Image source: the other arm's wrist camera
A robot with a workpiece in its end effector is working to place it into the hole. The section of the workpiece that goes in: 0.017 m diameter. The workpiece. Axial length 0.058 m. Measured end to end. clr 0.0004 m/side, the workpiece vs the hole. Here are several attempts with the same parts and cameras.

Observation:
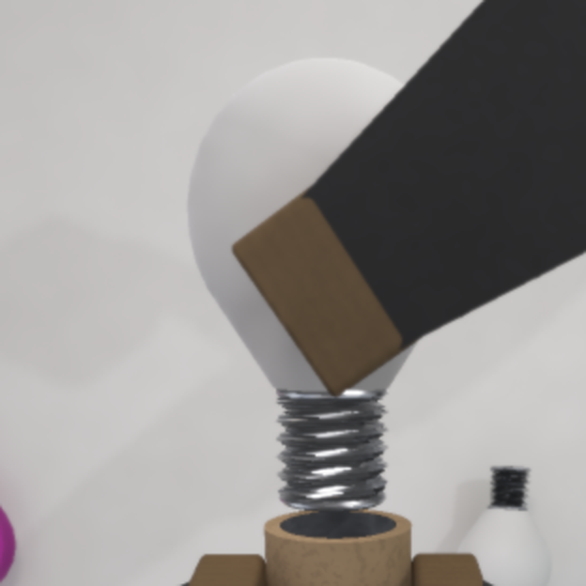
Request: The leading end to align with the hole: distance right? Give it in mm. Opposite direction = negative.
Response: 0.7
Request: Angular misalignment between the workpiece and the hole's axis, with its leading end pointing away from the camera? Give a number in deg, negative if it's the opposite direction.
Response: 1

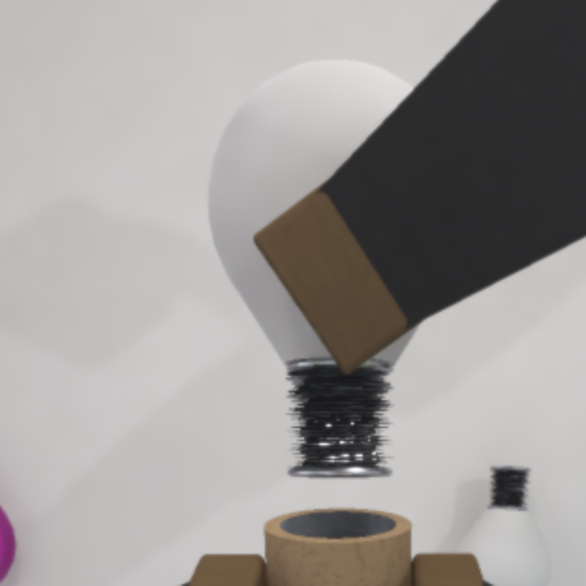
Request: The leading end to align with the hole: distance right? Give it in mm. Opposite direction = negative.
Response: -0.4
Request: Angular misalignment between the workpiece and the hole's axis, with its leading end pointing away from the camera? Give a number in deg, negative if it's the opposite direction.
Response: -9

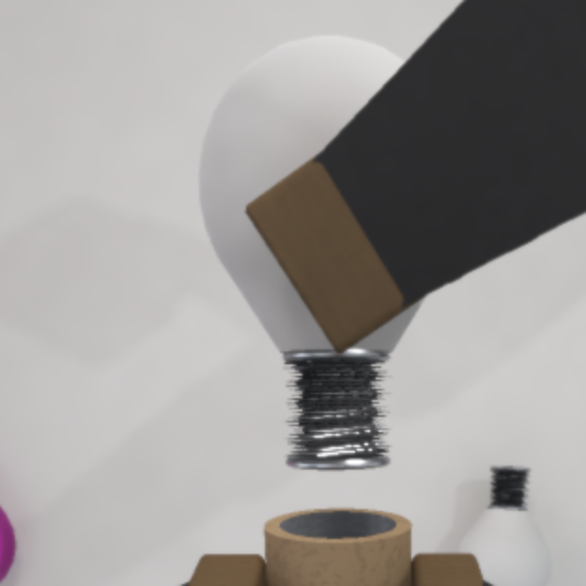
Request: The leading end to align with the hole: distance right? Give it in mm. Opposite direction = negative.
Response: -0.2
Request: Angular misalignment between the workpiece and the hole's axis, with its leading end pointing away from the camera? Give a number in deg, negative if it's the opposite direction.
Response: -4
